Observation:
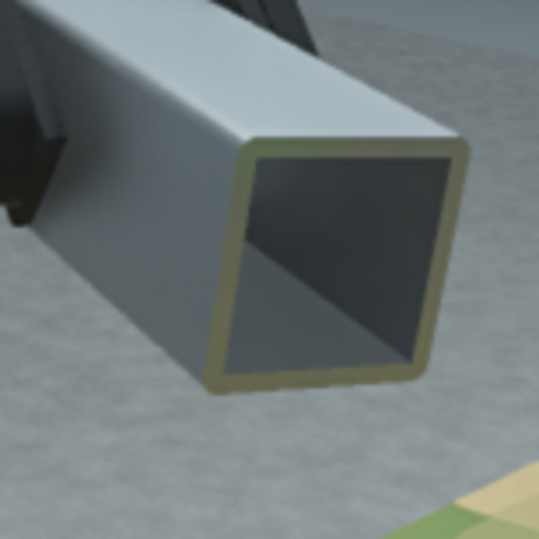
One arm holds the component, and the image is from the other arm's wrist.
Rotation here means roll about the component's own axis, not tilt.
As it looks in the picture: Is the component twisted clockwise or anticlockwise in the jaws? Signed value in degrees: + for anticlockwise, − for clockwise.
-5
